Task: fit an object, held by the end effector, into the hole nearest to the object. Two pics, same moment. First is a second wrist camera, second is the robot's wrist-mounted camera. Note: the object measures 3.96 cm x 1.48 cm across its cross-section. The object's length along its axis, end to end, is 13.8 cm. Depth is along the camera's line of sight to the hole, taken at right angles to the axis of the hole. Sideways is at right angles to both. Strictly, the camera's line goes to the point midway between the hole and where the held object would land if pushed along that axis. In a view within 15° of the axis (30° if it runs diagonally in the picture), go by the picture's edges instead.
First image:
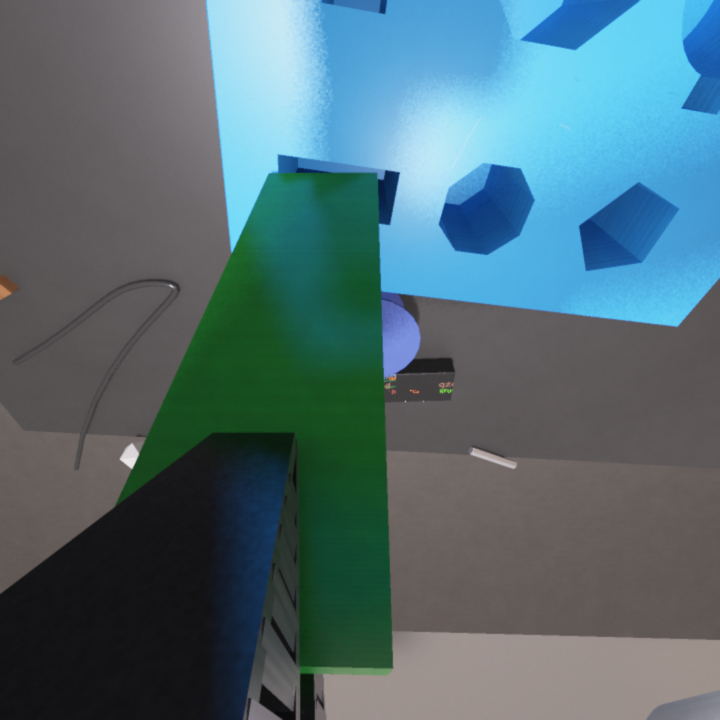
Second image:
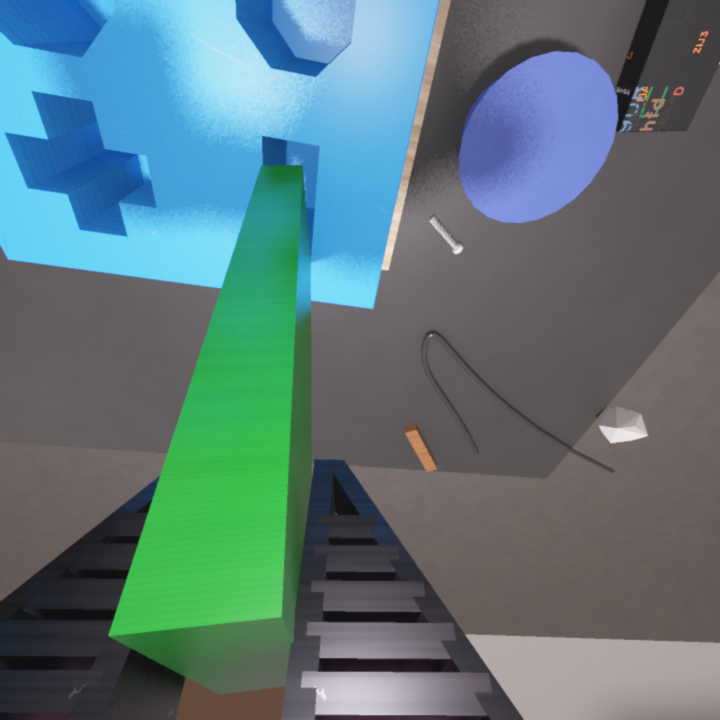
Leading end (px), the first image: (324, 193)
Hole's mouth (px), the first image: (337, 191)
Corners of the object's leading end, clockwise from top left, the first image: (268, 173), (377, 172), (376, 212), (275, 212)
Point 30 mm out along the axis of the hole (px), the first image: (332, 222)
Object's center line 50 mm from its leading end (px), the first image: (310, 269)
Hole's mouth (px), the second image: (289, 205)
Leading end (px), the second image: (288, 219)
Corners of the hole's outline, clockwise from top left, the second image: (262, 135), (319, 145), (310, 261), (263, 254)
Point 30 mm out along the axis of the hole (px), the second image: (275, 237)
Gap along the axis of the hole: 0.28 cm
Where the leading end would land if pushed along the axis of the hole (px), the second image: (289, 217)
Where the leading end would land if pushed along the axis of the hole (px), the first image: (325, 190)
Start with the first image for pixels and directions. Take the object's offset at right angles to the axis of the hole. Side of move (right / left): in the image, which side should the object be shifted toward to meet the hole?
Right
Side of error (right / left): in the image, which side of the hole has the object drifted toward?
Left
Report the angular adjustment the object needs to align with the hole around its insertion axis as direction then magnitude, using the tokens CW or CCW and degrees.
CW 8
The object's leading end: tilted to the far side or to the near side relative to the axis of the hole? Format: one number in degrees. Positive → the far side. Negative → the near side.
-6
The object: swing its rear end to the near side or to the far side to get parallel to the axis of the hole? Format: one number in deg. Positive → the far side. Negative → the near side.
-6
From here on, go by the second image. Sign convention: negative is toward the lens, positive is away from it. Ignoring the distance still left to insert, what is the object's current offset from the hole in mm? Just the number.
4.3
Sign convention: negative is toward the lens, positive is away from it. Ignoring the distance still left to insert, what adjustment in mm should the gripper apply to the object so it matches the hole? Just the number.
-4.3
